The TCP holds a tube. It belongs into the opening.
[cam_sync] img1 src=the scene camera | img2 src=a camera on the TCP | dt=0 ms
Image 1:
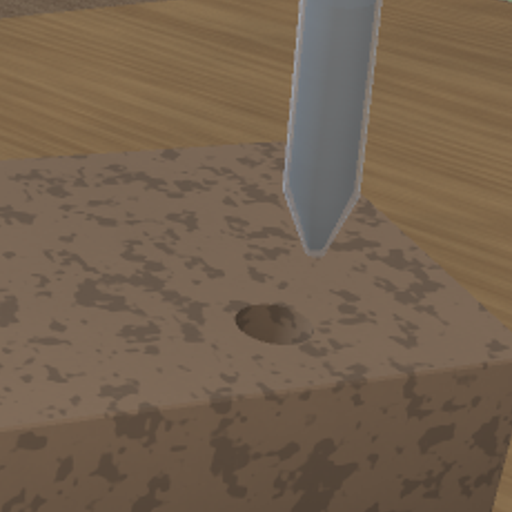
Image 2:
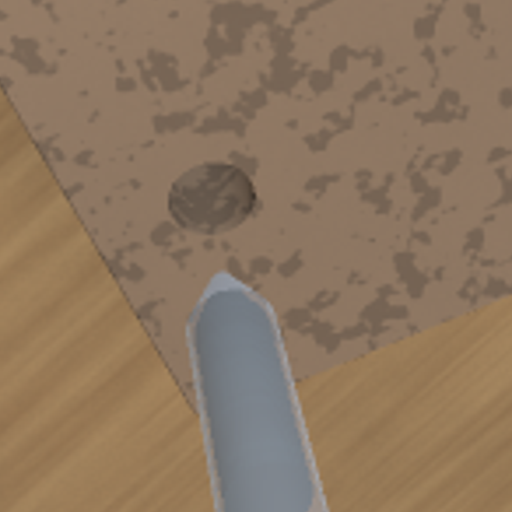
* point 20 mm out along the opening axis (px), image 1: (300, 184)
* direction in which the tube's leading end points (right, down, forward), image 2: [-0.18, -0.40, 0.90]
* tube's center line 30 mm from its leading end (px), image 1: (338, 27)
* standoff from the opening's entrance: 10.8 mm
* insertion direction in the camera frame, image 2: [-0.17, -0.47, 0.87]
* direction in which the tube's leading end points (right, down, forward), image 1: [-0.07, 0.88, 0.48]
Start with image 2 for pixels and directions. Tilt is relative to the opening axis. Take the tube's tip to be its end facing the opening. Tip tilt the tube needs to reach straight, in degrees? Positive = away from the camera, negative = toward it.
-4°
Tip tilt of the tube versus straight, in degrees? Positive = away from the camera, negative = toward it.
+4°
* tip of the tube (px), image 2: (221, 281)
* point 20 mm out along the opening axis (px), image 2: (231, 311)
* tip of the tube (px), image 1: (314, 252)
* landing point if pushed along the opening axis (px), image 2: (211, 223)
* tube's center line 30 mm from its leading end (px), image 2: (262, 468)
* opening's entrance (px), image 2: (211, 199)
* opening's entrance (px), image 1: (274, 324)
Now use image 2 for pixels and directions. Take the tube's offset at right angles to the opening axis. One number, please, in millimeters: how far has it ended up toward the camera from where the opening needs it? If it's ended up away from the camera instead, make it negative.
-3.4 mm
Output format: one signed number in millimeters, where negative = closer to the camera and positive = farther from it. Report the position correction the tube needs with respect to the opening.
-3.4
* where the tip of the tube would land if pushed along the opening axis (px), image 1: (300, 326)
